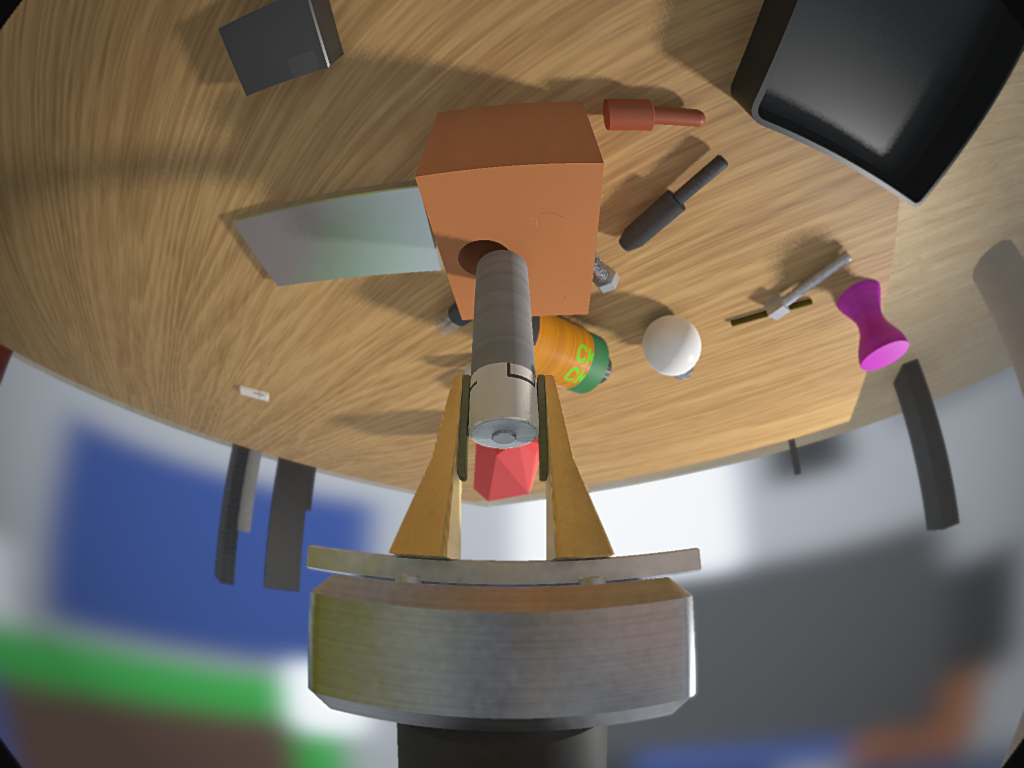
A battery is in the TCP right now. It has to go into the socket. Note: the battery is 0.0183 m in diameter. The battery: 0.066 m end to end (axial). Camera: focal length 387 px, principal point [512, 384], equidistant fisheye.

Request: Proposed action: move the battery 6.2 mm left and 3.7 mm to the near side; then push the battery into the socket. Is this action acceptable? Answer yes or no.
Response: No. Swing the battery's tail end 7.8° to the far side, pivoting on its tip. Then make that move, and push it straight in.
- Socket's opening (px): [484, 259]
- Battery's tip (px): [501, 269]
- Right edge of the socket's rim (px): [511, 260]
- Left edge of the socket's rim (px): [457, 258]
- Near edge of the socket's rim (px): [485, 239]
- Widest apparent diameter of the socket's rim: 54 px
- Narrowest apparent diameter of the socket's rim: 37 px
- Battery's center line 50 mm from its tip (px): [503, 386]
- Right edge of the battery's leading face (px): [527, 270]
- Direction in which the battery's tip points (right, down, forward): [-0.02, -0.83, 0.55]
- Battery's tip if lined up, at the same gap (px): [484, 261]
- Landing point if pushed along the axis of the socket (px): [502, 267]
